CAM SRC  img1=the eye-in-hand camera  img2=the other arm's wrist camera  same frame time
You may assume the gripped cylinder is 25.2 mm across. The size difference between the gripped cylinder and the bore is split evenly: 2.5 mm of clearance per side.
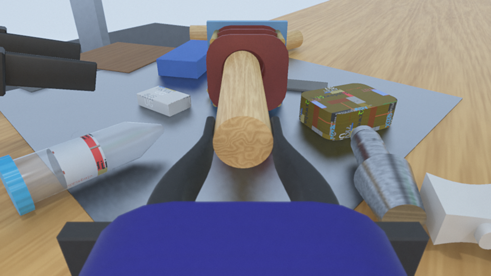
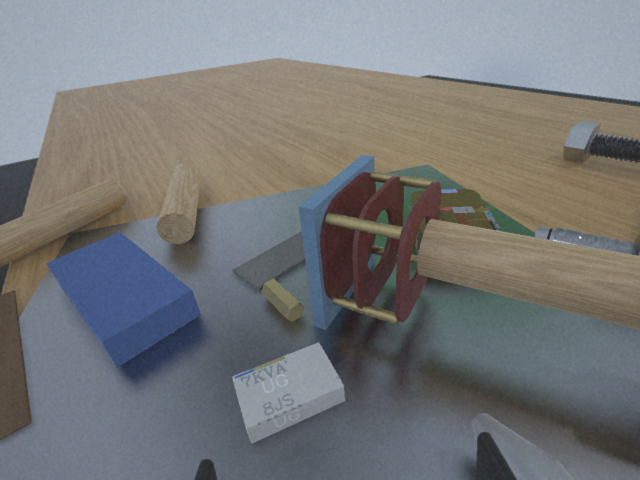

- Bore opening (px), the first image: (243, 71)
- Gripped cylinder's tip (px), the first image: (241, 68)
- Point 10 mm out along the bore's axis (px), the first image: (243, 76)
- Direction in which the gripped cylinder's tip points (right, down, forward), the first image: [-0.01, -0.49, 0.87]
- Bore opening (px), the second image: (420, 250)
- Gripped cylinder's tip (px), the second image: (425, 247)
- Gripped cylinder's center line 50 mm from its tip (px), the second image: (556, 275)
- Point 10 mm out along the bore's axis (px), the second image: (443, 255)
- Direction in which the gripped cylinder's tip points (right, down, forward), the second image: [-0.87, -0.21, 0.45]
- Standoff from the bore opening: 2.5 mm
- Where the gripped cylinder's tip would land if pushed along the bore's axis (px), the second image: (420, 245)
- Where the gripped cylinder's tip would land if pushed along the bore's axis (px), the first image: (241, 67)
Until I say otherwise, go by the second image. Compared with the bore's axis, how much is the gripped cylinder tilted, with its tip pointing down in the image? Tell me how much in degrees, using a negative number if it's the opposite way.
0
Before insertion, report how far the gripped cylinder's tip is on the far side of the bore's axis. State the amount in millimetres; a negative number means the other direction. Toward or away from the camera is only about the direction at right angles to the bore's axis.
-2.7
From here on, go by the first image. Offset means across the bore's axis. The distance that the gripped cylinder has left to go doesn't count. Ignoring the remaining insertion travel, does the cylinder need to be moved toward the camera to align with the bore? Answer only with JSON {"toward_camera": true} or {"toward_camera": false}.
{"toward_camera": false}
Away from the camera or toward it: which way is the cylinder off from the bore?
toward
